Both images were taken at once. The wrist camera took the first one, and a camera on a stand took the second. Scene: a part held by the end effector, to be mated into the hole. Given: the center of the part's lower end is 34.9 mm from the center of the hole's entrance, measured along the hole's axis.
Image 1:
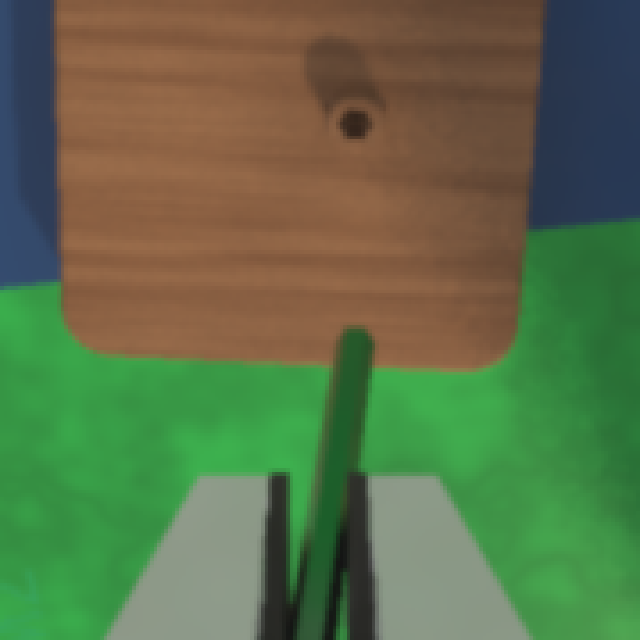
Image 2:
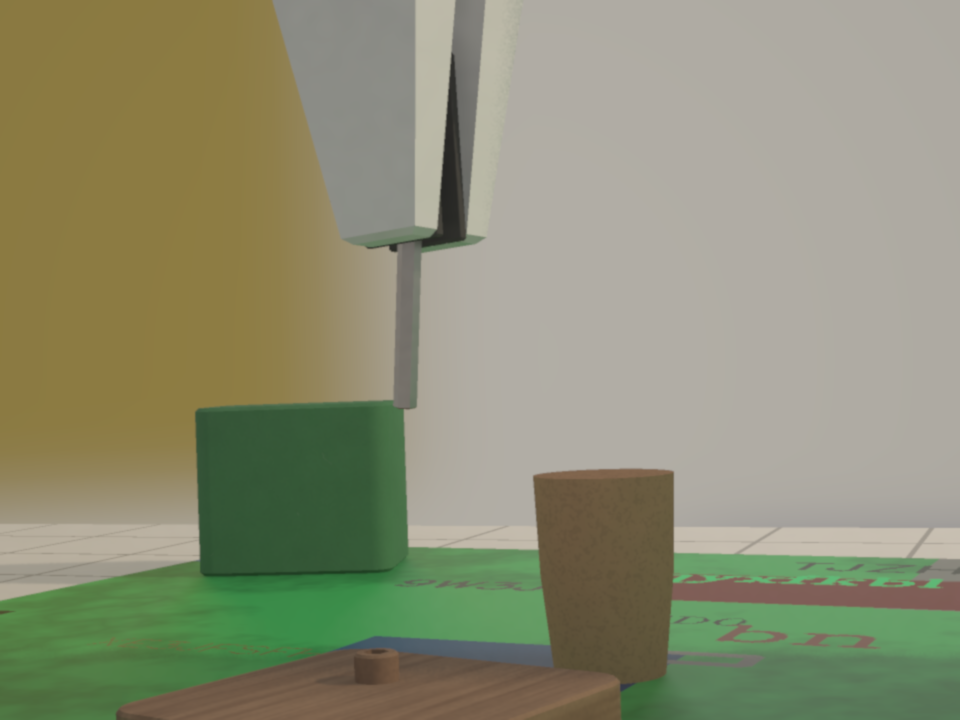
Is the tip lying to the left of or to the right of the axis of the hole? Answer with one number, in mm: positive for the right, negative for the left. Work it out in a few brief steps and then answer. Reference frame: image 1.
Tip at [356, 340], hole at [355, 124]
Gap along the axis ≈ 34.9 mm
Pushed straight in, it lands at [360, 179]
Its miss has a component of 6.3 px to the right
Scale that way ≈ 9.51 px/mm
Offset = 6.3 / 9.51 = 0.7 mm
Answer: 0.7
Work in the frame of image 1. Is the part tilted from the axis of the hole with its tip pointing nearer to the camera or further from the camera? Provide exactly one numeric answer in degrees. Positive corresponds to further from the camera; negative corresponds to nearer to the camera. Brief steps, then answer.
Tip at [356, 340]
30 mm back along its center line: [317, 600]
If it were straight, that would be at [350, 555]
The difference has a component of 49.4 px further from the camera
At about 12.21 px/mm, that's 49.4 / 12.21 = 4.0 mm
Its back end leans asin(4.0 / 30) = 8° that way, so its tip points nearer to the camera
Answer: -8
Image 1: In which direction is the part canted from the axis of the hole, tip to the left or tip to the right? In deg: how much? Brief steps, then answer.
Tip at [356, 340]
30 mm back along its center line: [317, 600]
If it were straight, that would be at [350, 555]
The difference has a component of 32.0 px to the left
At about 14.63 px/mm, that's 32.0 / 14.63 = 2.2 mm
Its back end leans asin(2.2 / 30) = 4° that way, so its tip points to the right
Answer: 4° right
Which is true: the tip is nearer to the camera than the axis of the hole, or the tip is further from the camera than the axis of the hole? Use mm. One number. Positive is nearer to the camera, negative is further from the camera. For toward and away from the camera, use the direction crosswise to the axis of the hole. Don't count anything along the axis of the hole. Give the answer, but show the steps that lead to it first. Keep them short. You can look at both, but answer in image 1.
Image 1: tip at [356, 340], hole at [355, 124]
Image 2: tip at [405, 407], hole at [376, 651]
Let g be the gap along the axis, d the offset away from image 1's camera, and s the offset to the right in image 1
s ≈ 0.7 mm
In image 1 it looks 18.4 mm out along the axis: 0.36 g + 0.93 d - 0.01 s = 18.4
In image 2 it looks 33.7 mm out along the axis: 0.98 g - 0.11 d + 0.14 s = 33.7
Solving: g = 35.0 mm, d = 6.2 mm
Answer: -6.2
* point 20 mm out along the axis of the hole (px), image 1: [352, 202]
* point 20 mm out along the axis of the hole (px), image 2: [371, 512]
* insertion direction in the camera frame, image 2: [0.03, 1.00, -0.01]
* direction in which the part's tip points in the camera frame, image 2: [-0.03, 0.99, 0.13]
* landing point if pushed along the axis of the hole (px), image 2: [413, 654]
